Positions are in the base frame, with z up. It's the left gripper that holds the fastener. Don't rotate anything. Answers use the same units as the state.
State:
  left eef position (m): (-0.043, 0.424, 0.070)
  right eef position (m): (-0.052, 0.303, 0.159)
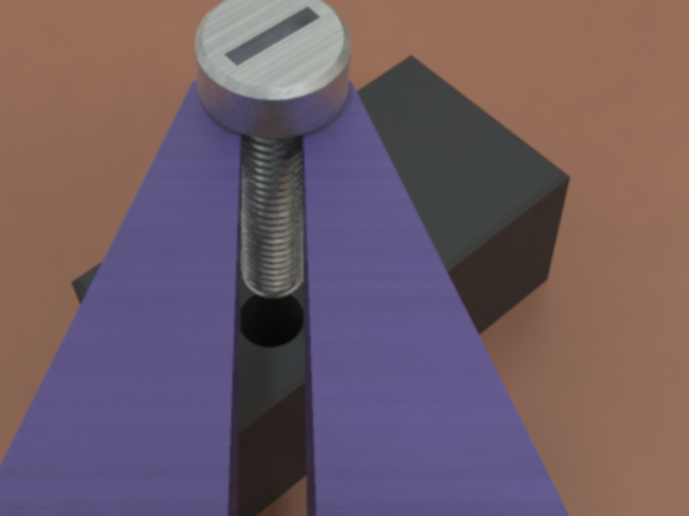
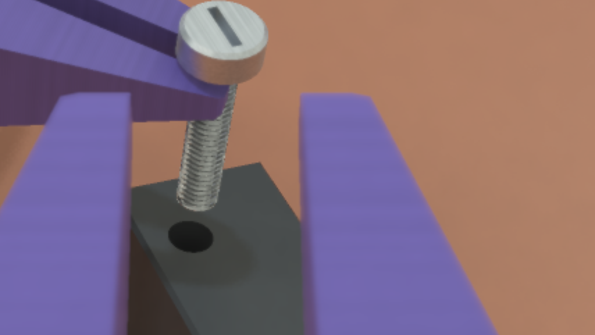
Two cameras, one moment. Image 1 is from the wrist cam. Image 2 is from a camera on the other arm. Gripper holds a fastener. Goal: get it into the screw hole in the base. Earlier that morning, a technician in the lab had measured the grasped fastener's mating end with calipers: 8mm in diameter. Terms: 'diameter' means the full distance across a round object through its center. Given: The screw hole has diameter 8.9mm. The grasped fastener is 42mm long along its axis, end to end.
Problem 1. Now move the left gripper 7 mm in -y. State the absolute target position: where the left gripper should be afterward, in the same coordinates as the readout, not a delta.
(-0.043, 0.417, 0.070)
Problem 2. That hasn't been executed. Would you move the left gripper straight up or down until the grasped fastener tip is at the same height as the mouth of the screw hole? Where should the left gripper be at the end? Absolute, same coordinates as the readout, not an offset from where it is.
(-0.043, 0.424, 0.059)
